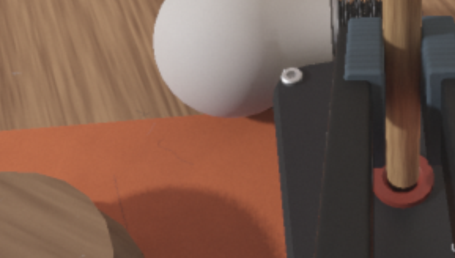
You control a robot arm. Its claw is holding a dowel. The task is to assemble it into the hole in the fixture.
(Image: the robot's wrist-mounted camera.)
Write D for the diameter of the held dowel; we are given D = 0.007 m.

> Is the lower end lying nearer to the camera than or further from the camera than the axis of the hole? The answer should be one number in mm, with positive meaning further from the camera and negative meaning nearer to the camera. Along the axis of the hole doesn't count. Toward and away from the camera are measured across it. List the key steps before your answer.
Lower end at [403, 175], hole at [402, 176]
Gap along the axis ≈ 5.1 mm
Pushed straight in, it lands at [403, 190]
Its miss has a component of 14.0 px nearer to the camera
Scale that way ≈ 3.91 px/mm
Offset = 14.0 / 3.91 = 3.6 mm
Answer: -3.6
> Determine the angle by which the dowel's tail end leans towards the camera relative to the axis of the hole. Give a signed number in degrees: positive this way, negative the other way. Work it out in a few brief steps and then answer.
Lower end at [403, 175]
30 mm back along its center line: [402, 81]
If it were straight, that would be at [403, 80]
The difference has a component of 1.5 px nearer to the camera
At about 3.93 px/mm, that's 1.5 / 3.93 = 0.4 mm
Its tail end leans asin(0.4 / 30) = 1° that way, so its lower end points further from the camera
Answer: 1
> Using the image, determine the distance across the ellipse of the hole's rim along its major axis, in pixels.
34 px
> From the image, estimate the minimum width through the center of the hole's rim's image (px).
29 px
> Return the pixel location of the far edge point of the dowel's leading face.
[403, 165]
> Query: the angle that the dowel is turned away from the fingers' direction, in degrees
71°
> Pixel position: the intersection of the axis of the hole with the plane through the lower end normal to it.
[402, 161]
